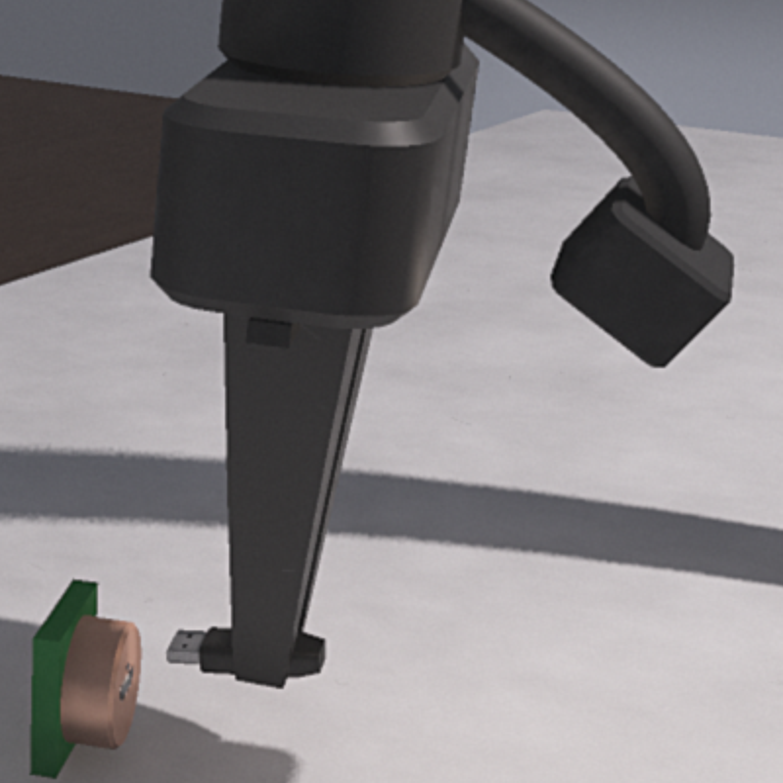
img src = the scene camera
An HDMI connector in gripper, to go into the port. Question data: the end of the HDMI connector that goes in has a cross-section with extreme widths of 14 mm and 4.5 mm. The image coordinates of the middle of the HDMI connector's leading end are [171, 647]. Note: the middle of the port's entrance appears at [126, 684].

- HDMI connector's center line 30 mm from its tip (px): [284, 653]
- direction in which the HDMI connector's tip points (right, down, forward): [-0.93, -0.02, 0.35]
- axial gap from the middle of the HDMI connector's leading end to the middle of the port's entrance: 10 mm
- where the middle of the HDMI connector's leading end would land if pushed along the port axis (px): [133, 642]

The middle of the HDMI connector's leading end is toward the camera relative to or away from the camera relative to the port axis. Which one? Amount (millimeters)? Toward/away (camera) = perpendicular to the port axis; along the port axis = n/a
Unclear from this view: somewhere between 6 mm toward and 6 mm away. A closer look or another angle would help.

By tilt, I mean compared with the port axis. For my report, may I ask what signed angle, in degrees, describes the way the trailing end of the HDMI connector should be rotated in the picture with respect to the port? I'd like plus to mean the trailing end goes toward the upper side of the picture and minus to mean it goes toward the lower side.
-5°

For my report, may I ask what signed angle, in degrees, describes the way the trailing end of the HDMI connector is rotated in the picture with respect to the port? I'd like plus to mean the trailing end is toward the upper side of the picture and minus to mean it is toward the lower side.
+5°

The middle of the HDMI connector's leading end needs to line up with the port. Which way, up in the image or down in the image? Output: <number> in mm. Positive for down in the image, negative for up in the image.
11

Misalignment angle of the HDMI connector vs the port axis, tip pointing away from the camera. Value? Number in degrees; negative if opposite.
3
